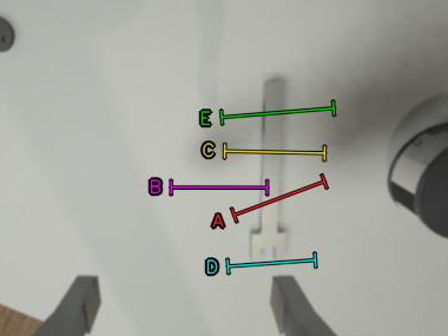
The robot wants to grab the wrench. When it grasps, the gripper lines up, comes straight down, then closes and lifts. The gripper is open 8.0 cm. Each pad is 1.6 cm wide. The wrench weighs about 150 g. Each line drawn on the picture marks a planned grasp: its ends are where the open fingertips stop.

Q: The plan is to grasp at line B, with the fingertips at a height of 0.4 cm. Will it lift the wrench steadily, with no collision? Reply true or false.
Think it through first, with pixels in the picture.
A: Open fingertips: (171, 187) and (267, 187)
Way in: a finger hits the wrench at (268, 198).
Answer: false
